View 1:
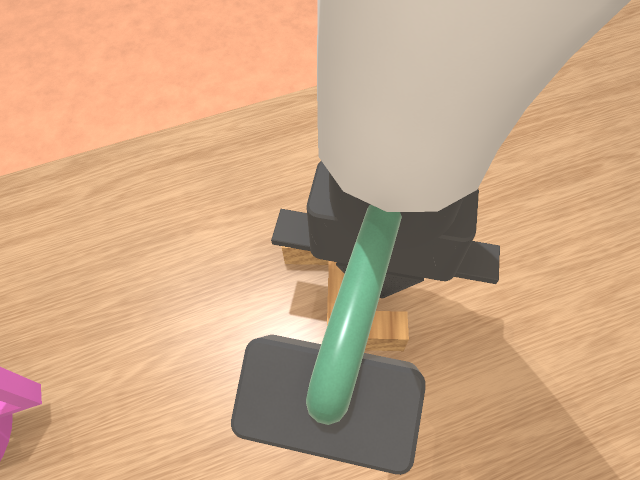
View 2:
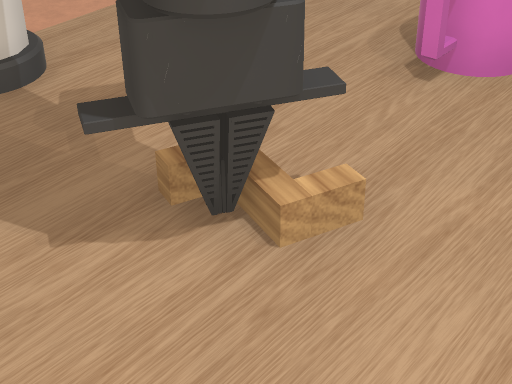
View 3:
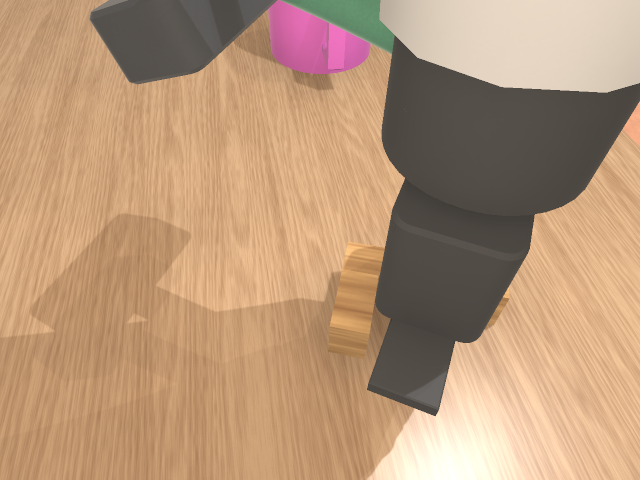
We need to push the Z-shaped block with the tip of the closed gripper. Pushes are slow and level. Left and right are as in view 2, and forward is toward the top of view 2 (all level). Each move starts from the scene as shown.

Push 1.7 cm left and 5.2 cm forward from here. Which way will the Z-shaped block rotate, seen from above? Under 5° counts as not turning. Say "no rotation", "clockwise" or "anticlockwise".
clockwise

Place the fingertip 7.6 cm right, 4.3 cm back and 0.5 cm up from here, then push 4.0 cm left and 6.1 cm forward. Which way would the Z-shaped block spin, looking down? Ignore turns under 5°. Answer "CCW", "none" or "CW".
CCW

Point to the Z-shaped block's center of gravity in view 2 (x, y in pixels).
(257, 184)

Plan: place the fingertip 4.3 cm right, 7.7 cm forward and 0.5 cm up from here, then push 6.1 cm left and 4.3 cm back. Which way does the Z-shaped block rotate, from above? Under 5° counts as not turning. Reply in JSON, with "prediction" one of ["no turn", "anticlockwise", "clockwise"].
{"prediction": "anticlockwise"}

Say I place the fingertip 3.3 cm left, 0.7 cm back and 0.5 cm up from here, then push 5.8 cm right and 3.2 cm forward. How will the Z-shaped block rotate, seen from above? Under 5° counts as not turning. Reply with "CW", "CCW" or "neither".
CW

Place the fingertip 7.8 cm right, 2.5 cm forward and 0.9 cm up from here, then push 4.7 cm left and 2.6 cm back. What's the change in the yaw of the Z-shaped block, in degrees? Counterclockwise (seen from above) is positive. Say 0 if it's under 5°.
-27
